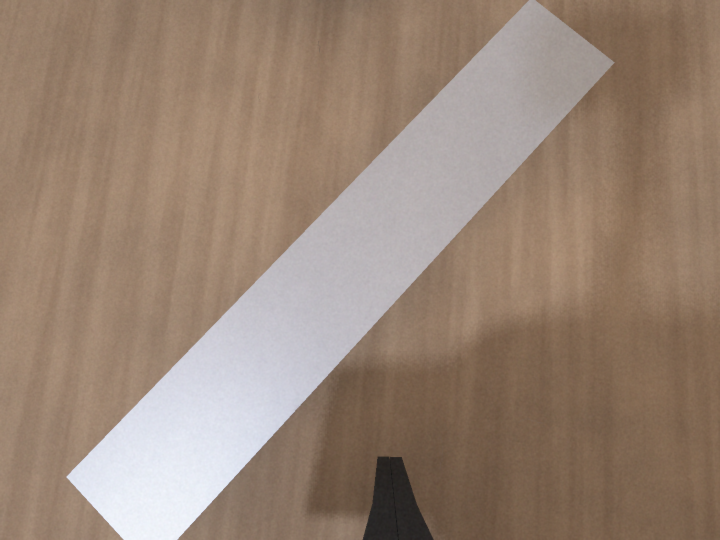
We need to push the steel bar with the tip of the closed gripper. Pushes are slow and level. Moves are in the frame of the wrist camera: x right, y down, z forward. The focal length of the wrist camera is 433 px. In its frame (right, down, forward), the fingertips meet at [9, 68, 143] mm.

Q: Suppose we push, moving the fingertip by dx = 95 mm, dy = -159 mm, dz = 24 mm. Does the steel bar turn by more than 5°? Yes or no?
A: No
